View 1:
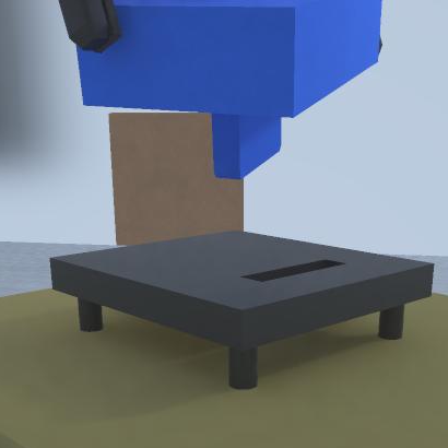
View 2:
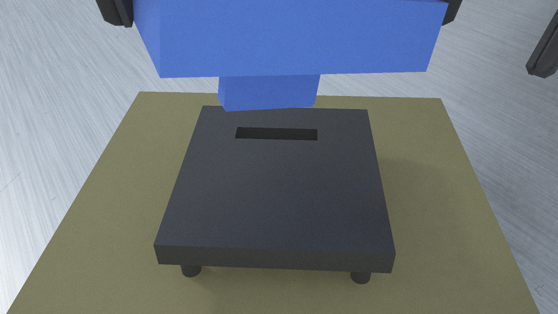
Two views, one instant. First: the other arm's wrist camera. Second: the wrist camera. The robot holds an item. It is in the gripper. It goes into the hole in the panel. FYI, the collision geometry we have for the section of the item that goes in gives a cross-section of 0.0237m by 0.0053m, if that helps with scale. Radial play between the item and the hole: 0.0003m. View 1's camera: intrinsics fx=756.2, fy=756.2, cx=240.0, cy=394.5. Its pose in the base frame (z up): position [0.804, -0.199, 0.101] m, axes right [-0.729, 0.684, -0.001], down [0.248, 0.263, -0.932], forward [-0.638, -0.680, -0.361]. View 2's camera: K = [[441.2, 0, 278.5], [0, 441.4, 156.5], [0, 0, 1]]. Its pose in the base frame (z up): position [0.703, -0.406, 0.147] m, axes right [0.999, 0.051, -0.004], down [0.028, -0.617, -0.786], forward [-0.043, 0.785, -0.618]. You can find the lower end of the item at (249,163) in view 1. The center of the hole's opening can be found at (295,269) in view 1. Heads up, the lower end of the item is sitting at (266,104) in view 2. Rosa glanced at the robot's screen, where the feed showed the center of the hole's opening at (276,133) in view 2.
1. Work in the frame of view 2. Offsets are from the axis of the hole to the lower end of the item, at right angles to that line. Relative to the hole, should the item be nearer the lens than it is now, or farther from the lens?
Farther

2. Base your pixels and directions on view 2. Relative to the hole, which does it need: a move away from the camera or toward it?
away

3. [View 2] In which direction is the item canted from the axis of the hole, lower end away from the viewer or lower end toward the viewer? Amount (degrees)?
Toward, 6°

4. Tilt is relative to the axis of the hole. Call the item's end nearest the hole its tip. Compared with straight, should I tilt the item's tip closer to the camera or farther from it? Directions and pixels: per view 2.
Farther from the camera.

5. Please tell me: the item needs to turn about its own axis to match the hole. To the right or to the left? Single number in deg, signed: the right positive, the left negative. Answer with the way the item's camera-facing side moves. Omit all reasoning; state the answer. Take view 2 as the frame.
-25

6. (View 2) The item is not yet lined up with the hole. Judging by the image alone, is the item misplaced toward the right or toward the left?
Toward the left

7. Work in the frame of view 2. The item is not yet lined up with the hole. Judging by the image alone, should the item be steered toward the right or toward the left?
Toward the right

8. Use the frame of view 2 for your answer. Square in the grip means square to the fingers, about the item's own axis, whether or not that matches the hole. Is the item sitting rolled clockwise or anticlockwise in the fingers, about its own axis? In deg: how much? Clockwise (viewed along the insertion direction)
Anticlockwise, 23°

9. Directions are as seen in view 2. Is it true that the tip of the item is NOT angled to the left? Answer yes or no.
no
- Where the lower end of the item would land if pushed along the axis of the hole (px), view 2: (268,164)
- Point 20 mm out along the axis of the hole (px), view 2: (276,72)
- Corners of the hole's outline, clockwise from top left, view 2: (237,127), (317,129), (317,140), (234,138)
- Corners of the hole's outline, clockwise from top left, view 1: (239,276), (325,259), (347,263), (261,281)
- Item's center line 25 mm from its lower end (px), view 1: (247,24)
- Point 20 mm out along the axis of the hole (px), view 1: (298,162)
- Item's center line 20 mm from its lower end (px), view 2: (278,22)
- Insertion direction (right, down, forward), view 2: [0.00, 0.79, 0.62]
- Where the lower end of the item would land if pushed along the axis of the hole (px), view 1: (249,258)

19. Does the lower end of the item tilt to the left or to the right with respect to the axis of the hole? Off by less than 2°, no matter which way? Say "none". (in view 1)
none

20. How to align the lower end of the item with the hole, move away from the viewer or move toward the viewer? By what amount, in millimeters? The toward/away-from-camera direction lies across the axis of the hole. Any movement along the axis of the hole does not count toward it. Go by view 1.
Toward, 11.3 mm

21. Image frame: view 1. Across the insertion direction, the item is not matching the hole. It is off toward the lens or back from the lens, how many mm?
Back from the lens, 11.3 mm.
